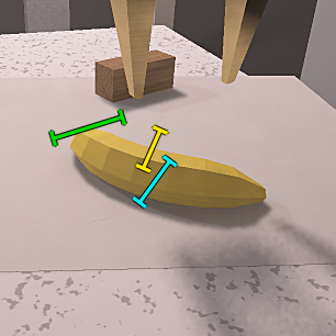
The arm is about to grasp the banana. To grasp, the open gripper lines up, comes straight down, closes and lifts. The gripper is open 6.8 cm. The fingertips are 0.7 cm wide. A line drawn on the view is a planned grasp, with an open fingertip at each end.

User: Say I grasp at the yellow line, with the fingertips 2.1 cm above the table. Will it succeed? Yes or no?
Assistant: No
